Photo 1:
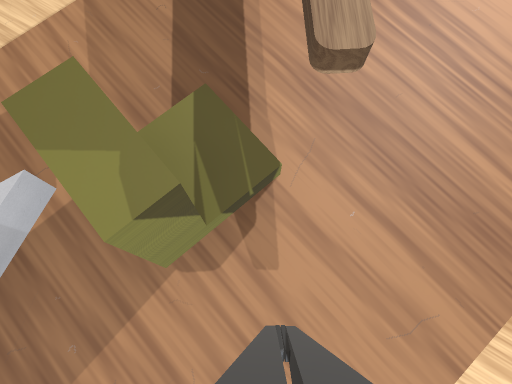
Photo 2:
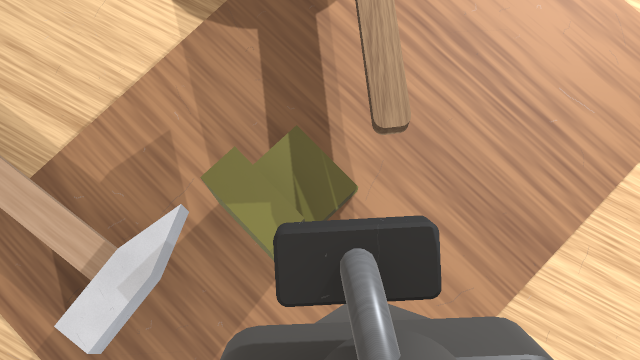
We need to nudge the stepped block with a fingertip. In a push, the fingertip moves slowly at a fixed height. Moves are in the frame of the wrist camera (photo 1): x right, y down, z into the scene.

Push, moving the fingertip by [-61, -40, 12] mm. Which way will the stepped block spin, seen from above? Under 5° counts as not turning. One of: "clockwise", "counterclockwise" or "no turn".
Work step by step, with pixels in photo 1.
The push goes from [280, 330] to [140, 229].
In photo 1, it goes mostly left.
The center of mass is at [151, 173]. Projected to the push's height, it's at [160, 185].
The push's line passes below the center of mass.
Pushing left, below the center of mass, turns it clockwise.
Answer: clockwise
